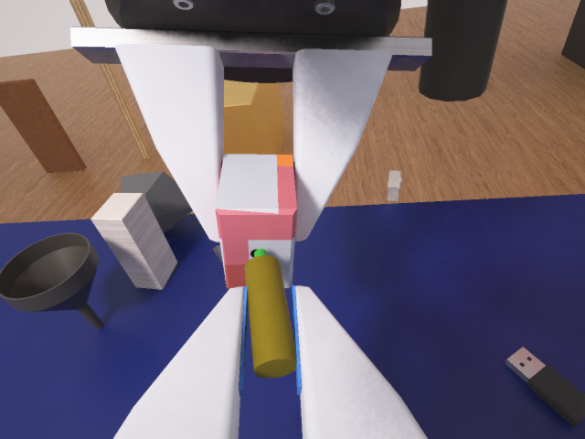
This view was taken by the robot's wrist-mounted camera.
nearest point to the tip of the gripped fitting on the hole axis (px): (257, 259)
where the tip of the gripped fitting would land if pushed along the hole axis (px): (260, 247)
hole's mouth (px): (257, 253)
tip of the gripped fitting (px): (260, 252)
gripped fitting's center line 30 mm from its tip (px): (275, 361)
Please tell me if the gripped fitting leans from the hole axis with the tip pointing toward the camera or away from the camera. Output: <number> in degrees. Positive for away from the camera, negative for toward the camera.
-1
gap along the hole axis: 0.002 m
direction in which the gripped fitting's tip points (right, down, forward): [-0.17, -0.70, 0.69]
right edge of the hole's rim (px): (264, 253)
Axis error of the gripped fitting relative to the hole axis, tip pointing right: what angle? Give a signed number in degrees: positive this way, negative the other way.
-7
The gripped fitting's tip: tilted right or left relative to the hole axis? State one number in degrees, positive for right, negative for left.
-7
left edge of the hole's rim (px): (250, 253)
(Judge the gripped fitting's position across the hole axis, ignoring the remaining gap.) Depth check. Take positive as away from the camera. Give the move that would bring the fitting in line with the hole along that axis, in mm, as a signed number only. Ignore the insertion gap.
+3
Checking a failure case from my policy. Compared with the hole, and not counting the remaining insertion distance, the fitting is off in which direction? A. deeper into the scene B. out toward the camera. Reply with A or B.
B
